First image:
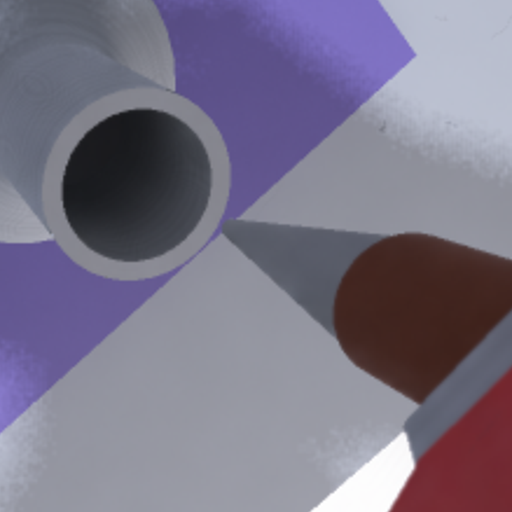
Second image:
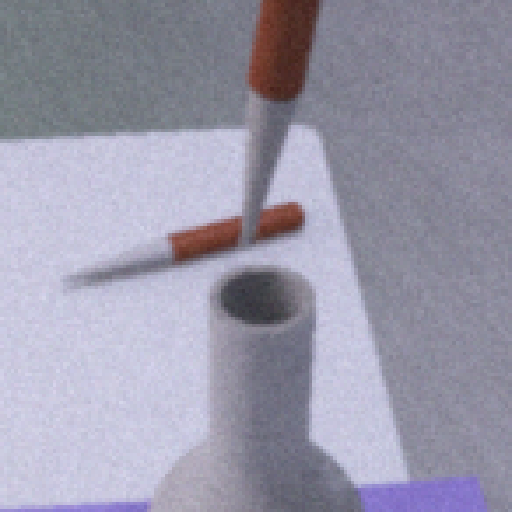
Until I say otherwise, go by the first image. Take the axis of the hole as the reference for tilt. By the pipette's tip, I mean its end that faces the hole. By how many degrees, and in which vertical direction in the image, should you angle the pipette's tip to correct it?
7° up
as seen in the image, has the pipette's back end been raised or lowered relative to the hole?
it's been raised.
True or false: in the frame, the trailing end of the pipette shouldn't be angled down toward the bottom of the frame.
False
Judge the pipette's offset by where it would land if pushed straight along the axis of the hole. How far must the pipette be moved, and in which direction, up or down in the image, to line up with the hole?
1 mm up
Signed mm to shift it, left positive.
5 mm
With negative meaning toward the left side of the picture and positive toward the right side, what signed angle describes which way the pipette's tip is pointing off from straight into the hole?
+2°
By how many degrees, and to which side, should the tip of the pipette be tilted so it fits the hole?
2° to the left
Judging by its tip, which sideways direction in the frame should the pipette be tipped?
Left
